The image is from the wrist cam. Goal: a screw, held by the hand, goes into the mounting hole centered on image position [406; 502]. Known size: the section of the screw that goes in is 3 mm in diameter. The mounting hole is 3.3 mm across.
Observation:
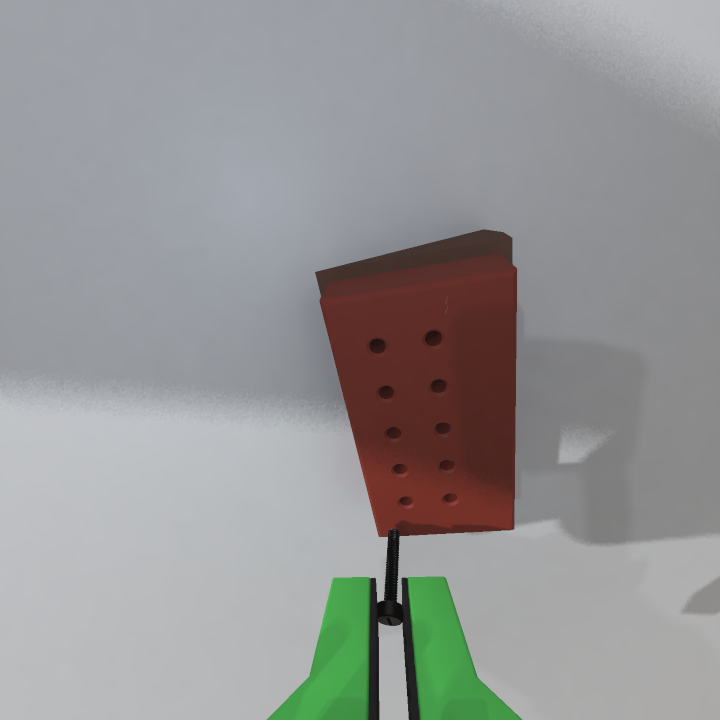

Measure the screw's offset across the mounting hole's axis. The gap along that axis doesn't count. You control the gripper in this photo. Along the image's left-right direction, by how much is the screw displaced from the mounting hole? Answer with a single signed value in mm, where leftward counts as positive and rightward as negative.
+3.2 mm

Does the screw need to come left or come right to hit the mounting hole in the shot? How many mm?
Right, 3.2 mm

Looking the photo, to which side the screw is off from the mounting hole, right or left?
Left

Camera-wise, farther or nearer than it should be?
Farther

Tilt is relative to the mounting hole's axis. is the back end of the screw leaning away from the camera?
yes

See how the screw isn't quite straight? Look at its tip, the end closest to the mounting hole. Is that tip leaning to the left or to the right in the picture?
Right

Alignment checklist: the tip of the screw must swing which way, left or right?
left

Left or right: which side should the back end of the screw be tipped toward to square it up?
Right
